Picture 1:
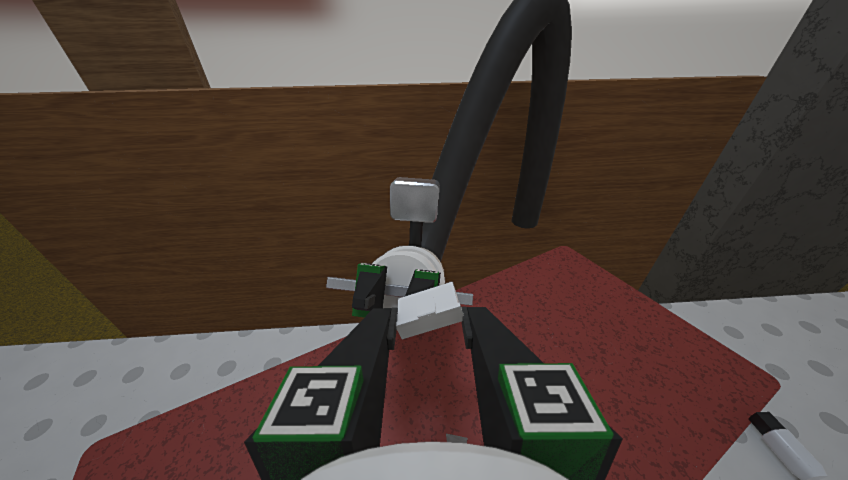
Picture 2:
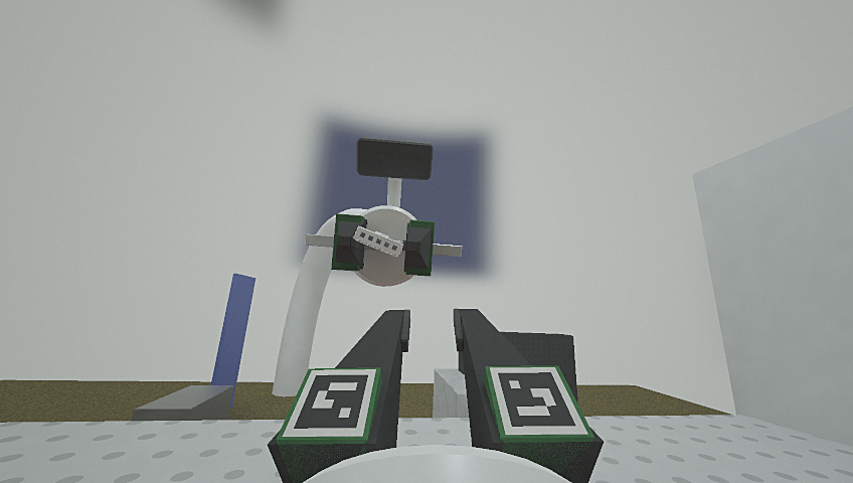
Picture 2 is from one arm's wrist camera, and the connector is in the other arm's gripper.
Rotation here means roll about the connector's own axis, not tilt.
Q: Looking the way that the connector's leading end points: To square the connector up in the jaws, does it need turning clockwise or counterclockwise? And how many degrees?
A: 18° clockwise
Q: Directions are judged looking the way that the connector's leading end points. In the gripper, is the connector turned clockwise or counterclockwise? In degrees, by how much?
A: 18° counterclockwise
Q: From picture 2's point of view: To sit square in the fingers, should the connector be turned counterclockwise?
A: yes
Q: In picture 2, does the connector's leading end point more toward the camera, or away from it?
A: toward
